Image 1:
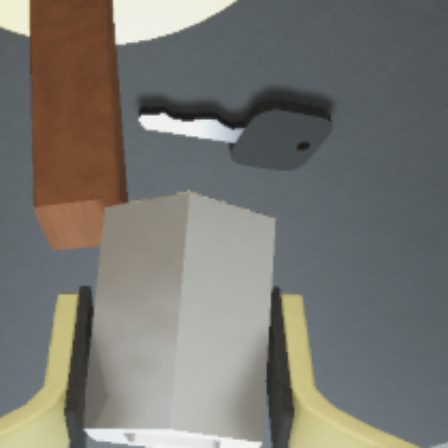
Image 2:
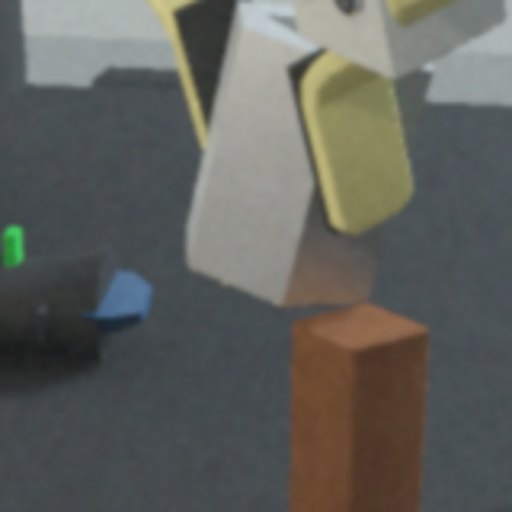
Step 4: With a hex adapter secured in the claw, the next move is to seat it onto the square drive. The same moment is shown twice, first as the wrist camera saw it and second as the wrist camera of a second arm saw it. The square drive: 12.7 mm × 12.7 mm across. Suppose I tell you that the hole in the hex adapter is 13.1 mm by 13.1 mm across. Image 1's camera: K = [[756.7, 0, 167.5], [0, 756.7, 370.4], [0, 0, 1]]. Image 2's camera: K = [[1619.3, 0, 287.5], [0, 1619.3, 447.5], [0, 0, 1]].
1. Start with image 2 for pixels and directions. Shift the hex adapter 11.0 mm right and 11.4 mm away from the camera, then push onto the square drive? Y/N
No. That move goes the wrong way. Tilt the hex adapter's back end 13° left and 3° away from the camera, pivoting on its leading end. Roll it 3° counterclockwise, as seen from its back end. Shift the hex adapter 11.0 mm right and 11.4 mm towards the camera. Then push it straight on.
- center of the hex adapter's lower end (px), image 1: (190, 229)
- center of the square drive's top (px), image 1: (84, 225)
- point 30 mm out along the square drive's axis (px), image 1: (94, 415)
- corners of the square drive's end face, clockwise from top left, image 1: (32, 207), (119, 196), (131, 241), (52, 250)
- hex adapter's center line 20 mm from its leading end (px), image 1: (179, 363)
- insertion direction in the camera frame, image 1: [-0.08, -0.93, 0.35]
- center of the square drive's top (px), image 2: (360, 325)
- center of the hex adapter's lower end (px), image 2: (275, 267)
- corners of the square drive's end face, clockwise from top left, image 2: (289, 321), (367, 302), (432, 329), (353, 350)
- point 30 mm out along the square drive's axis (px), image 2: (368, 84)
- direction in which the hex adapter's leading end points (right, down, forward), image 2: [-0.24, 0.87, 0.44]
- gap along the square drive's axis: 3.8 mm
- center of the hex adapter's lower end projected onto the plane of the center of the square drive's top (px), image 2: (274, 295)
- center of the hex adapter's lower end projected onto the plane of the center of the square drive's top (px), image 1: (187, 207)
